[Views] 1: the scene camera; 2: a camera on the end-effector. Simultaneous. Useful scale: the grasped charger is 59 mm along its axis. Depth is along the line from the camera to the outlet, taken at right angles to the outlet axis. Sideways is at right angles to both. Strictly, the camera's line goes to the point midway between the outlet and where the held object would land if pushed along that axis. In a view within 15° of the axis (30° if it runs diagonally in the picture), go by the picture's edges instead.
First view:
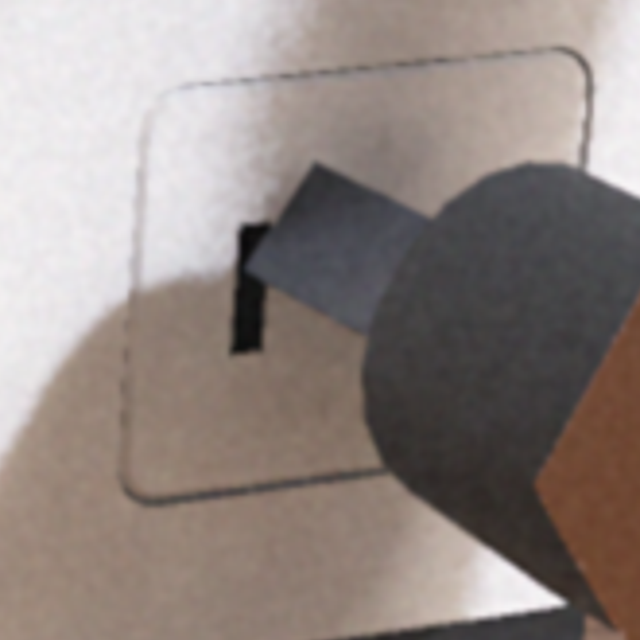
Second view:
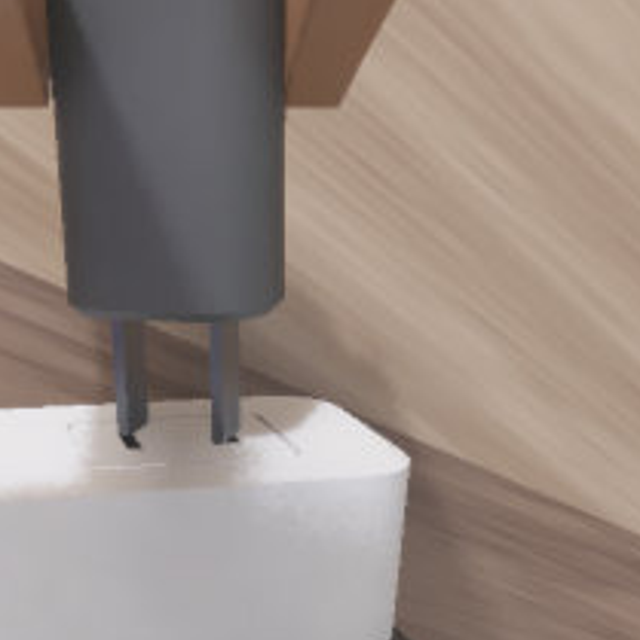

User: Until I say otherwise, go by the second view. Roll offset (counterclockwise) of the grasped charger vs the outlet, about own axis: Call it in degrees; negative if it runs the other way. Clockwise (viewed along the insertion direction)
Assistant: -36
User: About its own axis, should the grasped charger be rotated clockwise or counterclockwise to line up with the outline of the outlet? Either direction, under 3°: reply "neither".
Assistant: Counterclockwise
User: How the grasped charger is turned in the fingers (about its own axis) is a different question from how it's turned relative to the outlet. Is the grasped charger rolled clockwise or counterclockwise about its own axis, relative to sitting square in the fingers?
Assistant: Clockwise
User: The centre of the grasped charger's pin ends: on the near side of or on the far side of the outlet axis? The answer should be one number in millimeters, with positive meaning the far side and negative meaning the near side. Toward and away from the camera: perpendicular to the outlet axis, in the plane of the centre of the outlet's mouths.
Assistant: 0.1
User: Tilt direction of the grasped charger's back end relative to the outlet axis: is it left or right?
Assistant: Left
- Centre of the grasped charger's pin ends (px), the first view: x=365, y=280
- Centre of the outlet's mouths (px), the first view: x=359, y=275
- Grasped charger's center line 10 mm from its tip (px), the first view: x=487, y=343
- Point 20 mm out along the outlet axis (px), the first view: x=596, y=404
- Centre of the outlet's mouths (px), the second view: x=179, y=438
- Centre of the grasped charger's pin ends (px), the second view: x=179, y=434
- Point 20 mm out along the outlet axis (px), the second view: x=181, y=276
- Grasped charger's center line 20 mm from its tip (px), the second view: x=173, y=272
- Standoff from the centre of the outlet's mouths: 0.5 mm
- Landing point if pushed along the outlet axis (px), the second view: x=179, y=438
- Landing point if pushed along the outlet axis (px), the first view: x=360, y=277
